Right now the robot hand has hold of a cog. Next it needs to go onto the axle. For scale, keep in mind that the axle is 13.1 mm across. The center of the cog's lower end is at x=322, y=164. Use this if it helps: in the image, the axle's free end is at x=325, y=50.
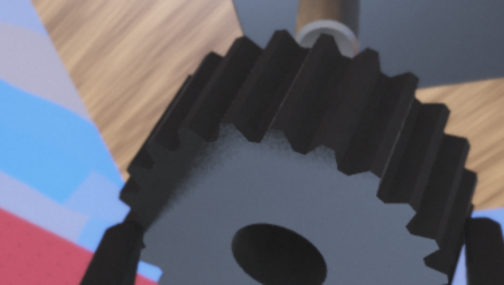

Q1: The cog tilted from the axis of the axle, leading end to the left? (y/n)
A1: no
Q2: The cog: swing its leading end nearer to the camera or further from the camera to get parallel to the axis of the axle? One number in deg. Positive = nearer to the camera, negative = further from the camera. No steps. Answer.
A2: -1
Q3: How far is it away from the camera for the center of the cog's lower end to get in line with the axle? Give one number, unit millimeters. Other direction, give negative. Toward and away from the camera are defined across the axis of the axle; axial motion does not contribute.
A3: 0.7
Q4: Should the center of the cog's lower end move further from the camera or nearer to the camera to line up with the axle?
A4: further
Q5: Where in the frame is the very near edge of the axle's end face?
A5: x=327, y=27
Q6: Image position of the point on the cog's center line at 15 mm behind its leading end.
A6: x=295, y=224
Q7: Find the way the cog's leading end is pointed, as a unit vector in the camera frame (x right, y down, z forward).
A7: [0.29, -0.72, 0.63]
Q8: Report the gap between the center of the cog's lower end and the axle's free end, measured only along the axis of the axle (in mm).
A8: 34.2
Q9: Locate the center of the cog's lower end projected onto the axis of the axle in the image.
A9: x=316, y=167
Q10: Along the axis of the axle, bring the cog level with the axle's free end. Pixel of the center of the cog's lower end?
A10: x=330, y=48
